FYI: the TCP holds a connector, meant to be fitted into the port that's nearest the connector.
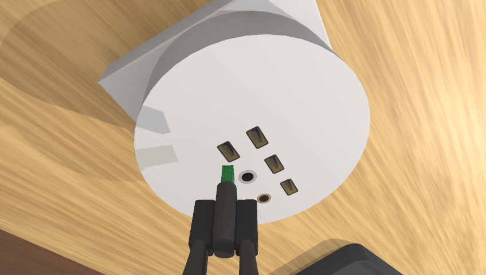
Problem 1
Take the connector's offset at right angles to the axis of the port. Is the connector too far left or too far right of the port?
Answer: left
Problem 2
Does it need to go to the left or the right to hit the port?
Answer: right
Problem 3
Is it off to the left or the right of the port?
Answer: left
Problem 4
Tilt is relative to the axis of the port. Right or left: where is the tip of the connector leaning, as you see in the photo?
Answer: right
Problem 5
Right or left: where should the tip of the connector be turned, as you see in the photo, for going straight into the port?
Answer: left
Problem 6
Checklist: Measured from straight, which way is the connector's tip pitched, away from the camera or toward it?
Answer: The tip is pitched 4° toward the camera.
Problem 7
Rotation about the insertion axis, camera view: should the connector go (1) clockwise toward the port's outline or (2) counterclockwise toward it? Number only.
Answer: 2
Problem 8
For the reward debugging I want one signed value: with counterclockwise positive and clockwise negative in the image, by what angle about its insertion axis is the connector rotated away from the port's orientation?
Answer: -26°
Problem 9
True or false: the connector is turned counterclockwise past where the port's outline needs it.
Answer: False
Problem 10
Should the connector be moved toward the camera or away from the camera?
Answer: away from the camera
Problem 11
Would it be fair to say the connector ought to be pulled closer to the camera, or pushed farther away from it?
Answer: pushed
